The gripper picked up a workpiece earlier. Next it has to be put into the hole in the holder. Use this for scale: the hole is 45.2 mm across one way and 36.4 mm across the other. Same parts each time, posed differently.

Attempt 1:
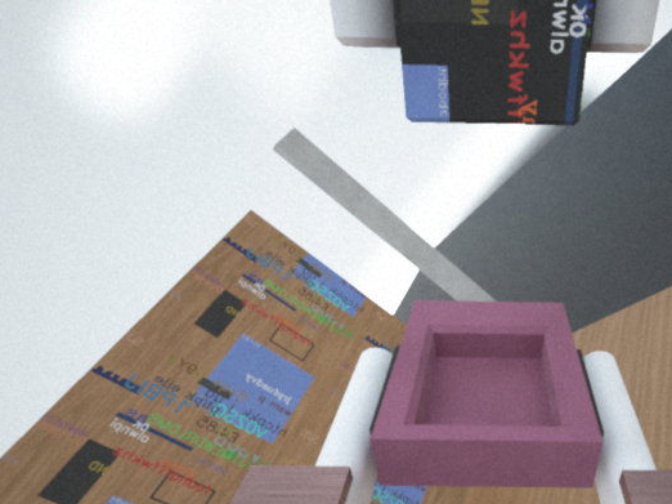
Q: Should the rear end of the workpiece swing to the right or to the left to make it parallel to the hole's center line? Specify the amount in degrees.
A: 0°
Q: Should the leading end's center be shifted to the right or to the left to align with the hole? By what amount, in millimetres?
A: 0 mm
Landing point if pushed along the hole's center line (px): (488, 367)

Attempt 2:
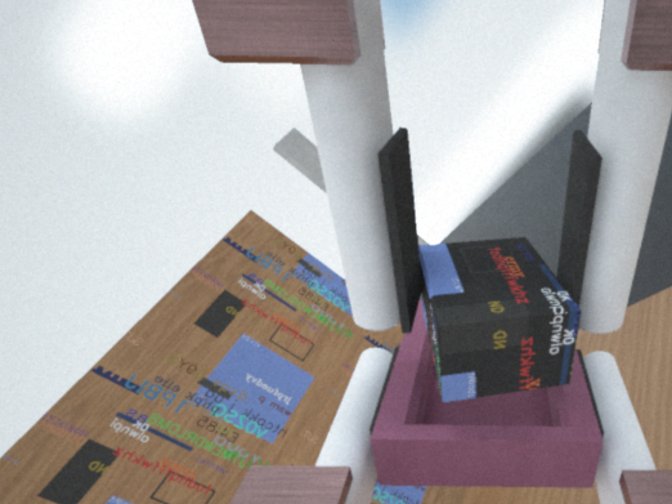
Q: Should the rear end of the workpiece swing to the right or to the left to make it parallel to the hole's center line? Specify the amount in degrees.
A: 0°
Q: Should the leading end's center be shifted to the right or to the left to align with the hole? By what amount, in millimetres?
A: 0 mm
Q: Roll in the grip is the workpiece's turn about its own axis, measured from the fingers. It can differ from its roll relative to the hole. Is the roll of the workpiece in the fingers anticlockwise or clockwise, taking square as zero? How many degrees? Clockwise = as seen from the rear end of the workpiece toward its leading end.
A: Anticlockwise, 13°
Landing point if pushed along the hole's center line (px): (488, 384)

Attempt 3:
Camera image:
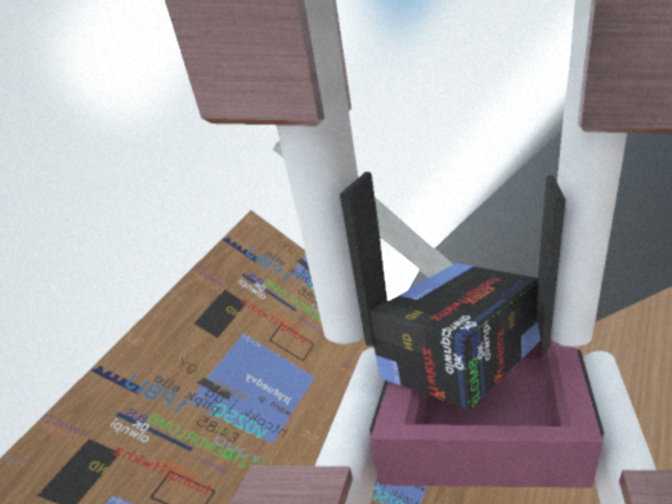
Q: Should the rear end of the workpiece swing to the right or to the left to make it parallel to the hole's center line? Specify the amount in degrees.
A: Right, 4°
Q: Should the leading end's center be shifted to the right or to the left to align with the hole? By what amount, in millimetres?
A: Right, 7 mm
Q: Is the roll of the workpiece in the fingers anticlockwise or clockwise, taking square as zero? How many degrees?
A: Clockwise, 31°
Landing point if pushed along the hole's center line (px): (464, 364)

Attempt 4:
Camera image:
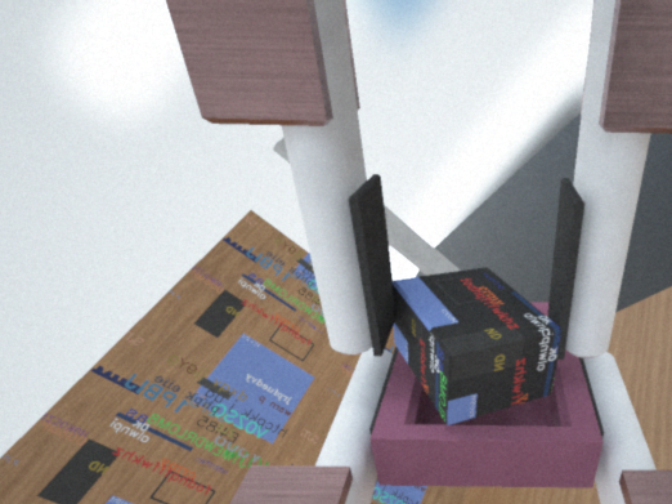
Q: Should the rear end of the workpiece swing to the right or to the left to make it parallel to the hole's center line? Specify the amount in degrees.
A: Left, 4°
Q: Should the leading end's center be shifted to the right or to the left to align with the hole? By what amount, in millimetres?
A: Right, 6 mm
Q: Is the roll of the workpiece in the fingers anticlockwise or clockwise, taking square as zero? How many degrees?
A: Anticlockwise, 28°
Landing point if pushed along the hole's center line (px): (468, 375)

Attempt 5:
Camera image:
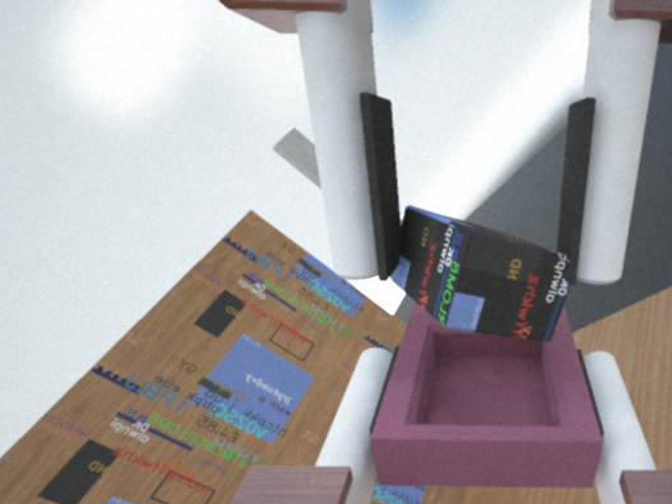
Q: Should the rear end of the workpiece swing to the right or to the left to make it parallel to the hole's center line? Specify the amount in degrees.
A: Left, 16°
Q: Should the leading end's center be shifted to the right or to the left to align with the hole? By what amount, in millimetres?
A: Right, 6 mm
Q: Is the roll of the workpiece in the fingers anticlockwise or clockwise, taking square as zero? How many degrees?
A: Anticlockwise, 30°
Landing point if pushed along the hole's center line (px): (466, 369)

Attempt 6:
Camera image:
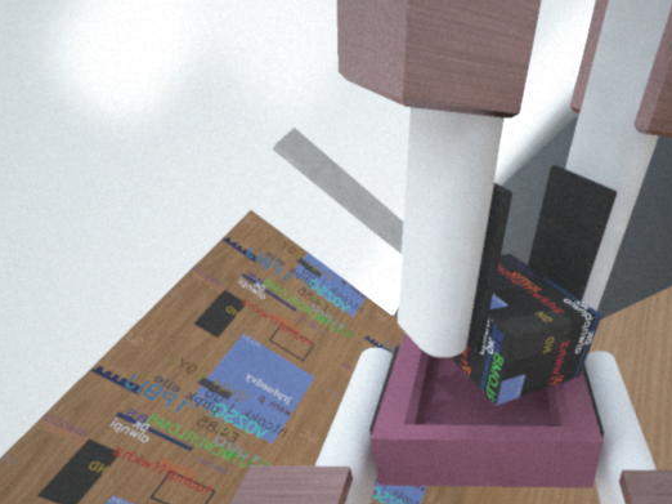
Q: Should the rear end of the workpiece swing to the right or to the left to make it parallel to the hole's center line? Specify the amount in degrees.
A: Left, 9°
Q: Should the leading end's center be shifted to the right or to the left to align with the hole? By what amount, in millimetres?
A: Left, 2 mm
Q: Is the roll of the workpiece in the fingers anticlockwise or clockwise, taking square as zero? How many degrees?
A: 0°
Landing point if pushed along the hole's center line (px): (497, 363)

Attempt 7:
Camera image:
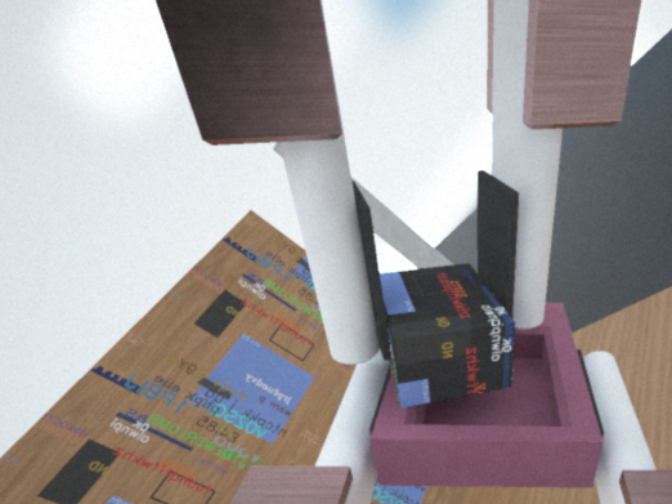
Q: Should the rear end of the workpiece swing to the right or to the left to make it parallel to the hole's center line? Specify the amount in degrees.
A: 0°
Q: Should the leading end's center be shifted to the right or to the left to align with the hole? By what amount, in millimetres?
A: Right, 14 mm
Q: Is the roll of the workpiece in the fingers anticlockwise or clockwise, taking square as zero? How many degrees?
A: Clockwise, 3°
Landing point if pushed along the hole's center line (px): (441, 362)

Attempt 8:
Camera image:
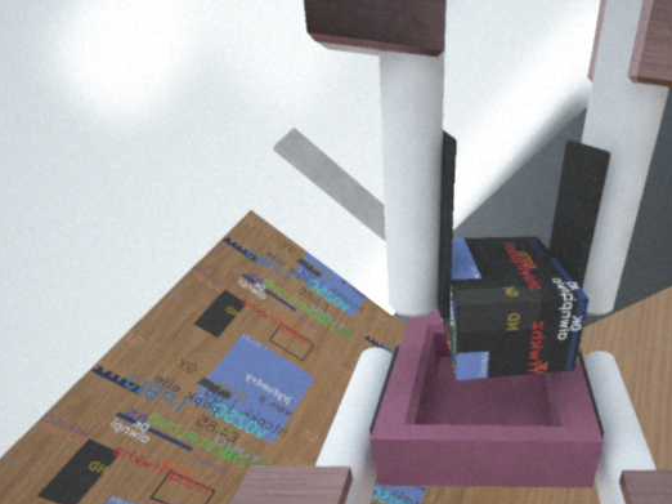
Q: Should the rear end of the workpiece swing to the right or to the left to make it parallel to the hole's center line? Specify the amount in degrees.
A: Left, 2°
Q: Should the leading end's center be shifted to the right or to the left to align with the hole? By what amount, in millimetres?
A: Left, 3 mm
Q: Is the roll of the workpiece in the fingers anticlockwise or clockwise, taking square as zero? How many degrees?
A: 0°
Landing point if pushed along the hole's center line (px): (498, 367)
